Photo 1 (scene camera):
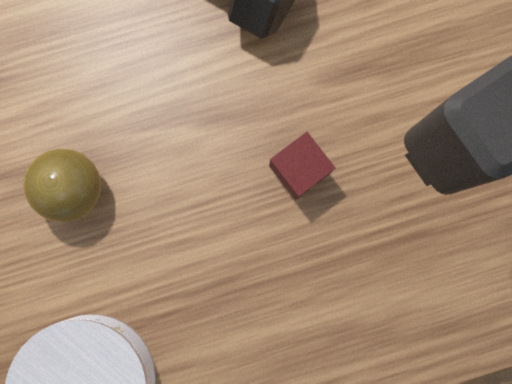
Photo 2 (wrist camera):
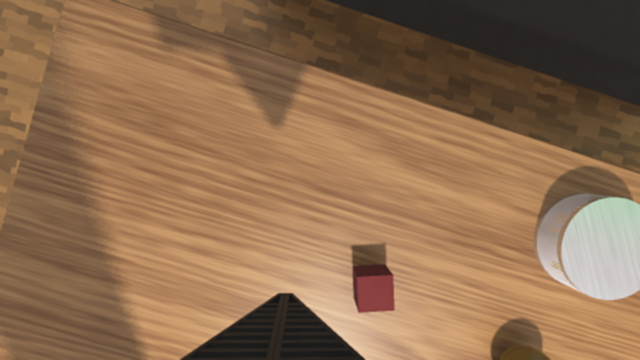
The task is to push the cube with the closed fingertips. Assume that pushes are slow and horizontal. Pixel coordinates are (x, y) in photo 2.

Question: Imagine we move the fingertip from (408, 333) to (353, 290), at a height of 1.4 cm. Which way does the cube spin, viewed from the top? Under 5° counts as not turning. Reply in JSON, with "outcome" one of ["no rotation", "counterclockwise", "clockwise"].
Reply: {"outcome": "clockwise"}
